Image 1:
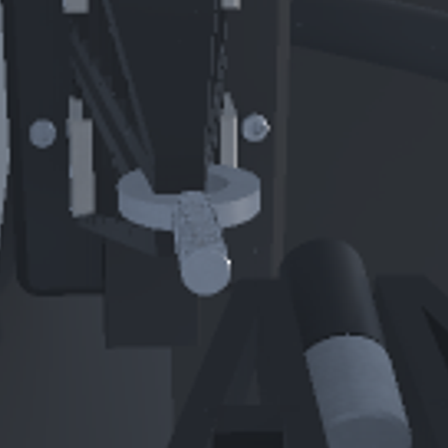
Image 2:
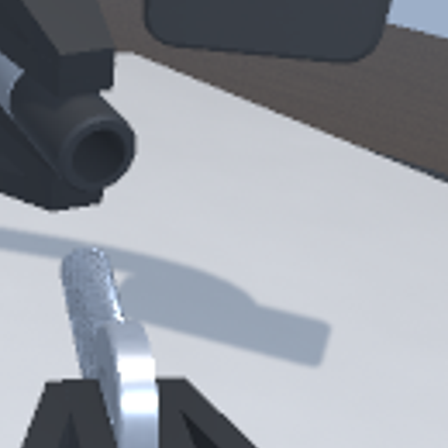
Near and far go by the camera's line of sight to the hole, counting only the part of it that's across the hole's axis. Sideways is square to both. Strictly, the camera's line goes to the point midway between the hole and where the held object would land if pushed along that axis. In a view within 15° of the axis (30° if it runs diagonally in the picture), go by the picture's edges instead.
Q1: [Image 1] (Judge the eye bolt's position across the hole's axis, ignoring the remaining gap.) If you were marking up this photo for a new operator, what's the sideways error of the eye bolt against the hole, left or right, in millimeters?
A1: Left, 10.7 mm
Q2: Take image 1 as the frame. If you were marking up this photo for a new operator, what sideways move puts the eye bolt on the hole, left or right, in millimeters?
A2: Right, 10.7 mm
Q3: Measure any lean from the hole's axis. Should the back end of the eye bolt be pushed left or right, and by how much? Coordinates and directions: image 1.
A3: Right, 3.3°
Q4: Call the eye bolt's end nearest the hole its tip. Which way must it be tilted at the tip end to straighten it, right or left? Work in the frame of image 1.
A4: left
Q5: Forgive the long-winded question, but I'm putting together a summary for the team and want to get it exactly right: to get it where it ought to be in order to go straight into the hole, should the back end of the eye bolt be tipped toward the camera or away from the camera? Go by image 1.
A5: Toward
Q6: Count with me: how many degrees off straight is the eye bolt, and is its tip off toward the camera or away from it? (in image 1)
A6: 14.7 degrees, toward the camera.
